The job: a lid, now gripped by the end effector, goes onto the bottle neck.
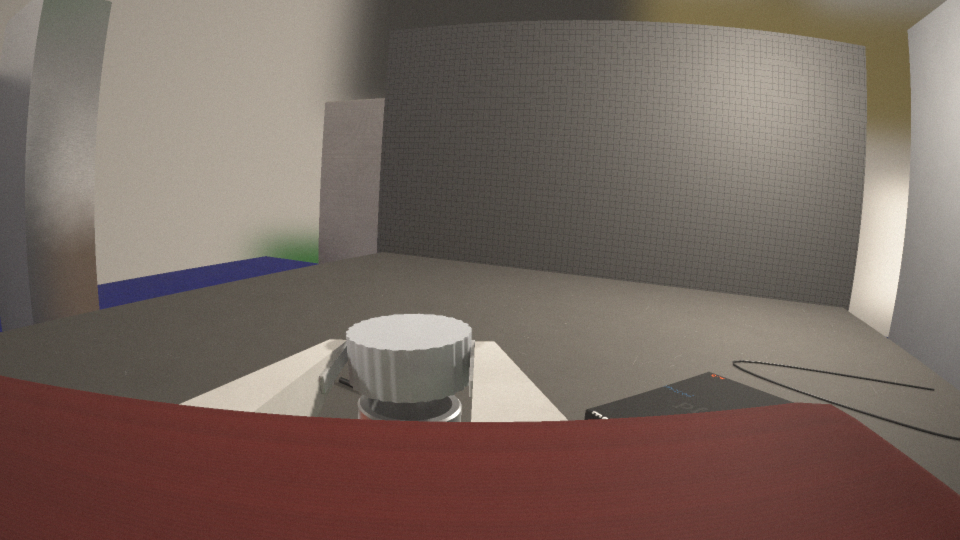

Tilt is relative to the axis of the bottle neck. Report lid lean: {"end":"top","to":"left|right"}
{"end":"top","to":"left"}

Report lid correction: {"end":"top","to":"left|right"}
{"end":"top","to":"right"}

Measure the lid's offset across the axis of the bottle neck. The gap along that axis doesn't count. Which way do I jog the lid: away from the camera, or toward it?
toward

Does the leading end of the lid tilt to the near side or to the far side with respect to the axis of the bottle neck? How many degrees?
0 degrees

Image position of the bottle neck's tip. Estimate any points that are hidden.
[409, 401]

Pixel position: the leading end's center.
[410, 377]

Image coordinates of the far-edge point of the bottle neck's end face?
[410, 382]

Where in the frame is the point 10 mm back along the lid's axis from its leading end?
[409, 344]

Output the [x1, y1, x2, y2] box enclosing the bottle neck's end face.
[360, 382, 459, 424]

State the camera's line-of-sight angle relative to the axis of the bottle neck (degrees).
66 degrees

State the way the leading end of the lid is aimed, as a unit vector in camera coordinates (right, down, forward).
[0.00, 0.98, 0.18]

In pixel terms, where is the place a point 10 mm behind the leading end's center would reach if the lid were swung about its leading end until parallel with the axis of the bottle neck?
[411, 343]

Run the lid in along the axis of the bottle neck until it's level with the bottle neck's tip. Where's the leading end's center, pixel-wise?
[410, 399]
